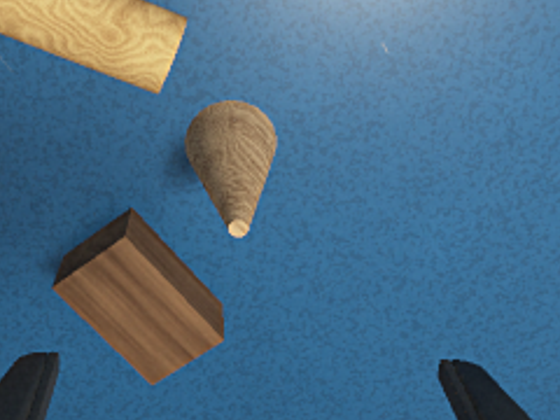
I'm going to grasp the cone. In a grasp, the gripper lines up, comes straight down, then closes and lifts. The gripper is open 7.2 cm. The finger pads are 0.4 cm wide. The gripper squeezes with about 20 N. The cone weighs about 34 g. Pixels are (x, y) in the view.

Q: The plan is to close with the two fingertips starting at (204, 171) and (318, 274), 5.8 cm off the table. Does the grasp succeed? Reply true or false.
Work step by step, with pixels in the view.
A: Way in: clear.
The fingers overlap it by 2.3 cm from their tips.
Width at the pads: 1.8 cm
Once gripped, the pads press on it about 15° from head-on.
Weight: about 34 g
Center of mass: (232, 163), 0.0 cm horizontally from the middle of where it's gripped
The pads can hold that.
Answer: true
